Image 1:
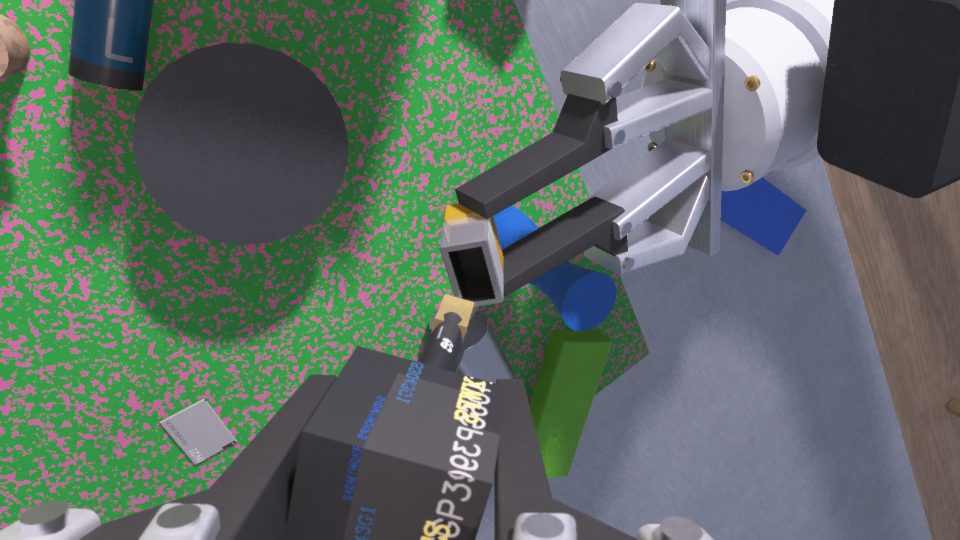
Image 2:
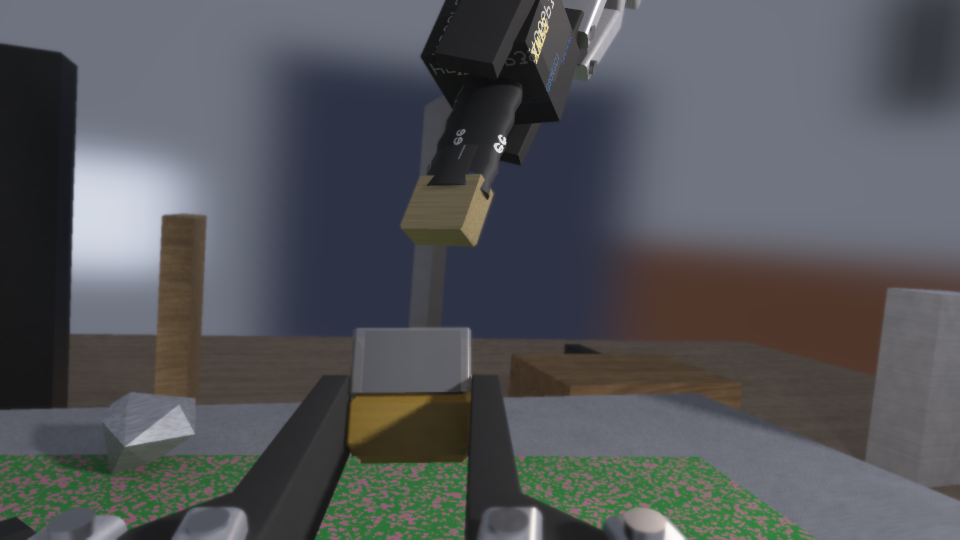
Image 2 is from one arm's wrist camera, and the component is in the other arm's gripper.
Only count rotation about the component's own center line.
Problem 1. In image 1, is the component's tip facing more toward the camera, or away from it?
Away
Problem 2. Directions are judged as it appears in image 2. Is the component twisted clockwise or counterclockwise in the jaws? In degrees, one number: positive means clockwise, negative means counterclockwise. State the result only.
-13
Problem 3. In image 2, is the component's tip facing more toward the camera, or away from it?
Toward
